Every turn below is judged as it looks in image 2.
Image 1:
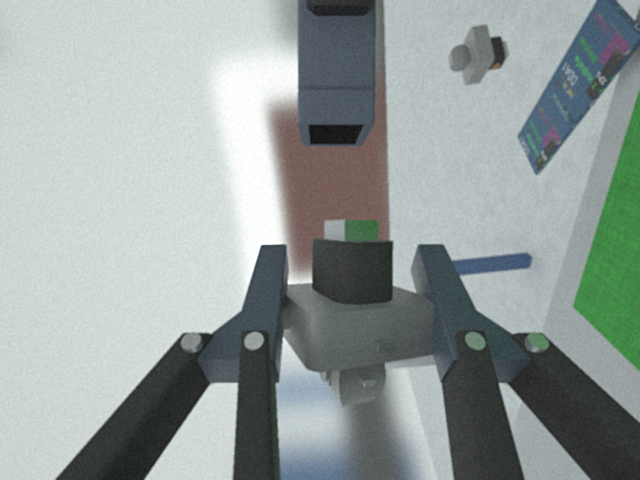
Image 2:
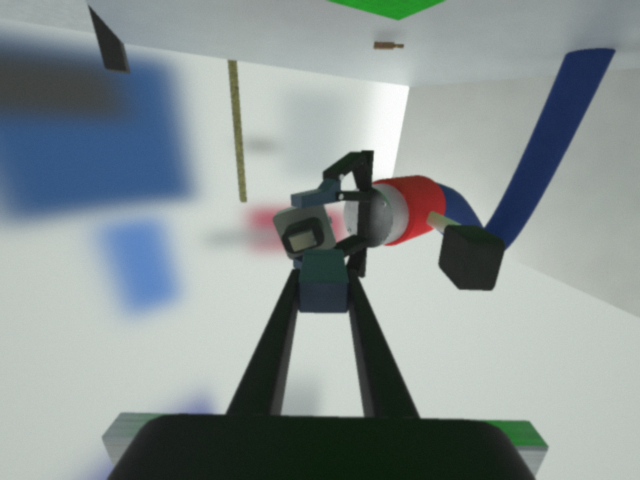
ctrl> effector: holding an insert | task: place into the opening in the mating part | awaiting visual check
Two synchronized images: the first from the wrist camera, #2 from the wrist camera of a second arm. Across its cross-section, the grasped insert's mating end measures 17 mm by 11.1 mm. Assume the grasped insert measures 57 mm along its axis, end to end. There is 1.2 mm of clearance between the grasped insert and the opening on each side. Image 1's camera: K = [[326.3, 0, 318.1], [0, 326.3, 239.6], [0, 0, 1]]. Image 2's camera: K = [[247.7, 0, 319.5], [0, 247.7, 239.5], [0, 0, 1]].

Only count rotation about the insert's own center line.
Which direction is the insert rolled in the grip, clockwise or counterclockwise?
Counterclockwise
